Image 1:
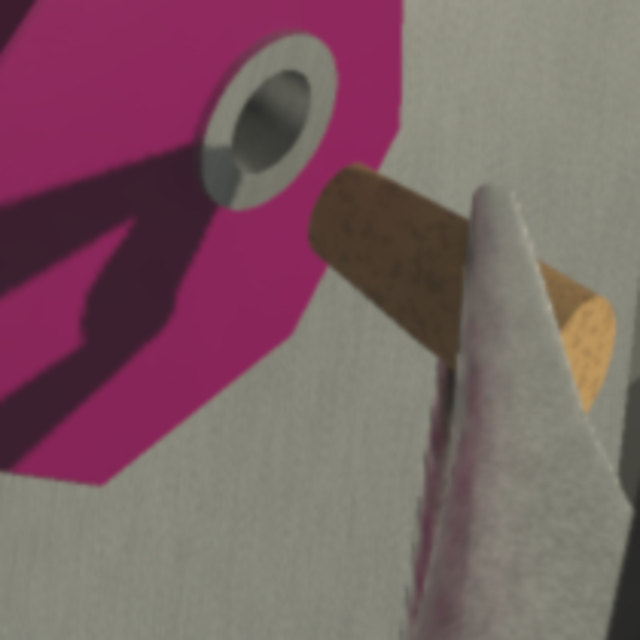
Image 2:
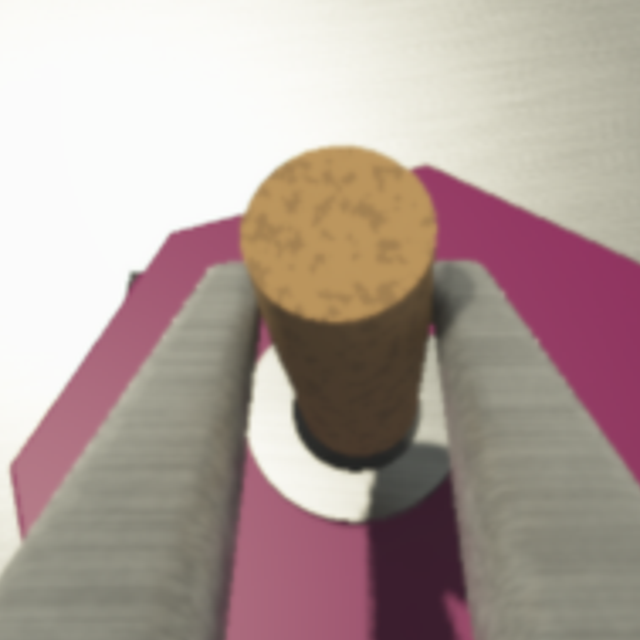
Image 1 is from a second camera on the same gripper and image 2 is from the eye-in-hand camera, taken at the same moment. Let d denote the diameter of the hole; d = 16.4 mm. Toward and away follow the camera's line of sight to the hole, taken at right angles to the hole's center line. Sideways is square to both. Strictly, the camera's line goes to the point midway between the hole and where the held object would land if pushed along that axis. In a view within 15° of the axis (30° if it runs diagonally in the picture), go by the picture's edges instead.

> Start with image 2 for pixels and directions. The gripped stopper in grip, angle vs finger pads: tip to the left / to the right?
Right
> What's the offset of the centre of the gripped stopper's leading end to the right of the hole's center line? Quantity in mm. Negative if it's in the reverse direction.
0
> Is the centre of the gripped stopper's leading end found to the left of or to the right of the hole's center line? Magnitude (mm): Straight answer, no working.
0 mm
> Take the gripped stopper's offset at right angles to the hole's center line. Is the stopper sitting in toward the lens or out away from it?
in
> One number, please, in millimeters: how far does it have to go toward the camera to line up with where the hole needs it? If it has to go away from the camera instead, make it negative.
-7 mm
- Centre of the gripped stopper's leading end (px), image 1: (341, 209)
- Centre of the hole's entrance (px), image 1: (272, 121)
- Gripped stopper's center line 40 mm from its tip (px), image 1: (569, 363)
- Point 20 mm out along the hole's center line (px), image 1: (360, 183)
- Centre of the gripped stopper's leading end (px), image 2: (360, 397)
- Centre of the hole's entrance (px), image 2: (356, 408)
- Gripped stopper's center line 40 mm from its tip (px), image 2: (338, 235)
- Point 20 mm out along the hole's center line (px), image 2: (355, 348)
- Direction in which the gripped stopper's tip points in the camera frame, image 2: [0.04, 0.52, 0.85]
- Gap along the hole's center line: 23 mm
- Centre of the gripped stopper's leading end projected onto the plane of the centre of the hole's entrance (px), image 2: (361, 462)
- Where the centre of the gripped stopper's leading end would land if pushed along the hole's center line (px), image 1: (239, 134)
